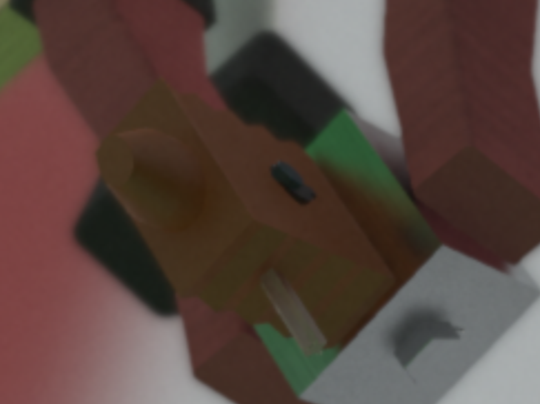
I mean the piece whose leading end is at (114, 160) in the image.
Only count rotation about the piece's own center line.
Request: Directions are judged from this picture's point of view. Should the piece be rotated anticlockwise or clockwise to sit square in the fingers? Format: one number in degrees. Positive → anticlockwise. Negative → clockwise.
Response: -9
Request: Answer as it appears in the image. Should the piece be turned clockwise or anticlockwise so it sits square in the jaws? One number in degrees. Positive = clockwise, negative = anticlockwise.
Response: 9
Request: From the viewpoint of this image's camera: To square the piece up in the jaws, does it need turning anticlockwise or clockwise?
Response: clockwise
